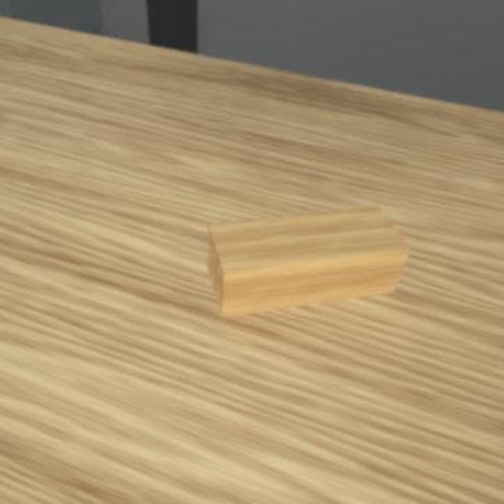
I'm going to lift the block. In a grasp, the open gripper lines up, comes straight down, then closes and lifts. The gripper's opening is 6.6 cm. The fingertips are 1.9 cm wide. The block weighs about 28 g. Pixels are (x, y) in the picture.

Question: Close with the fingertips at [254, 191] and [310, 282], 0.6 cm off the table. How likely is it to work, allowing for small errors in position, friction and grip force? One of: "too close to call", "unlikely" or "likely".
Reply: unlikely
